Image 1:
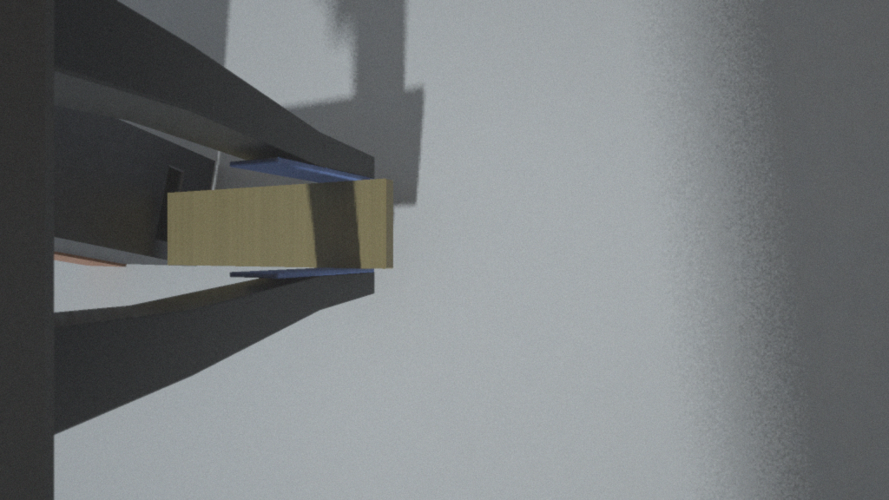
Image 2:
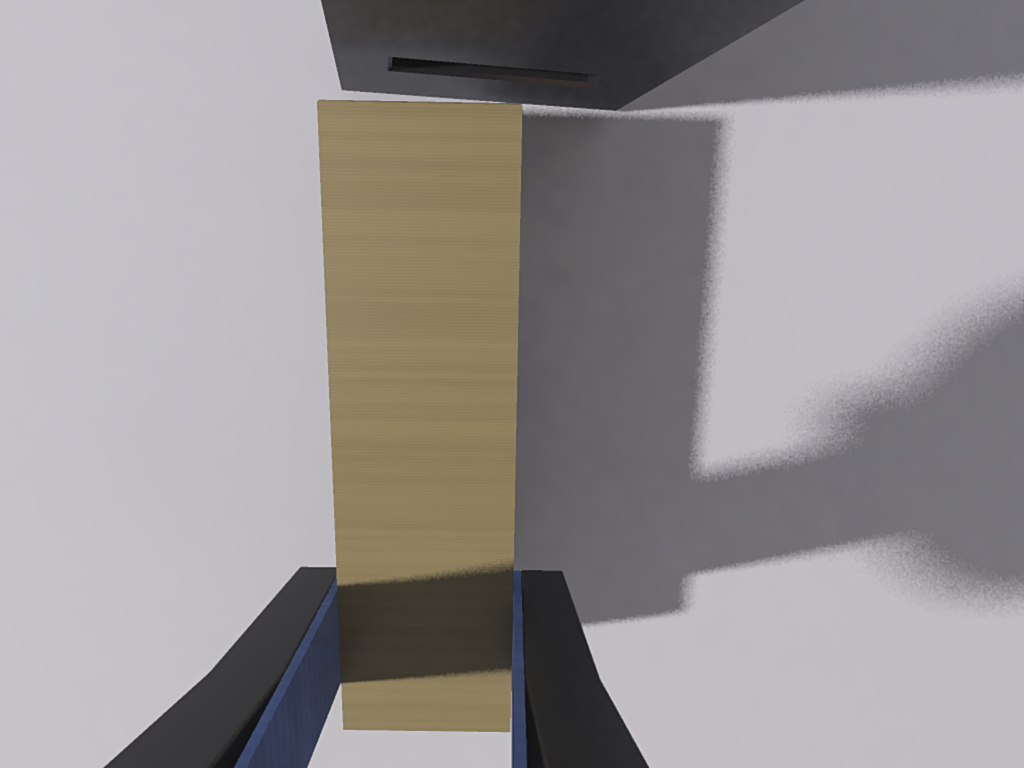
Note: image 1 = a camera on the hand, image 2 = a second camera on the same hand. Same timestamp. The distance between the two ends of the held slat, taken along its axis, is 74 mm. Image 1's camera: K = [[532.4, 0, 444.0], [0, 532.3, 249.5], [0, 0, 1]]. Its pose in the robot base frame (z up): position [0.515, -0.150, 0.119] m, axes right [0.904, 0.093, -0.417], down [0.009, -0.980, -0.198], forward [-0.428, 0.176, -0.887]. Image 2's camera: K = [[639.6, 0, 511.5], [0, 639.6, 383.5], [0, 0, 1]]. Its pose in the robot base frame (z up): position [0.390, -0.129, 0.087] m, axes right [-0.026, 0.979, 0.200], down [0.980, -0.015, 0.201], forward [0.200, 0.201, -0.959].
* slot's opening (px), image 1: (170, 204)
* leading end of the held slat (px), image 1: (172, 229)
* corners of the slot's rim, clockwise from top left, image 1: (170, 166), (183, 171), (170, 241), (156, 237)
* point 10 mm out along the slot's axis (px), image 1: (193, 203)
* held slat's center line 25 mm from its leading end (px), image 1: (235, 227)
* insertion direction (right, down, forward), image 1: [-0.90, -0.01, 0.43]
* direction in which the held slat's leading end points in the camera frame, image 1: [-0.90, 0.00, 0.43]
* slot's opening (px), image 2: (496, 73)
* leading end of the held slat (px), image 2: (422, 105)
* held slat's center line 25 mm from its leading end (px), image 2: (424, 340)
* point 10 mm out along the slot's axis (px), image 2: (494, 170)
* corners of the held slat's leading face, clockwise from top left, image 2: (316, 99), (522, 102), (521, 110), (326, 107)
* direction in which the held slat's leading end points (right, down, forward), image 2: [0.02, -0.98, -0.20]
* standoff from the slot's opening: 3.8 mm
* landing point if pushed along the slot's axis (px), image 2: (422, 65)
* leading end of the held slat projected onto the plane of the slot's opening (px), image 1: (163, 229)
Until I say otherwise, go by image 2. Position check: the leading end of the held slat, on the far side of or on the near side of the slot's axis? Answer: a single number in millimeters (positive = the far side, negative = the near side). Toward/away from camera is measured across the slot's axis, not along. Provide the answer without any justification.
-1.4
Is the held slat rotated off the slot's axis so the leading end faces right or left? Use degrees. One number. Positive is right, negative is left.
-1
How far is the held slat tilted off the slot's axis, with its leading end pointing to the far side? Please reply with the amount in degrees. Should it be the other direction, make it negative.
0
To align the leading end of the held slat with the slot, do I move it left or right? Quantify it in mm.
7.8 mm right
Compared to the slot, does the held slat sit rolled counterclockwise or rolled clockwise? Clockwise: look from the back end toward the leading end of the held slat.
counterclockwise
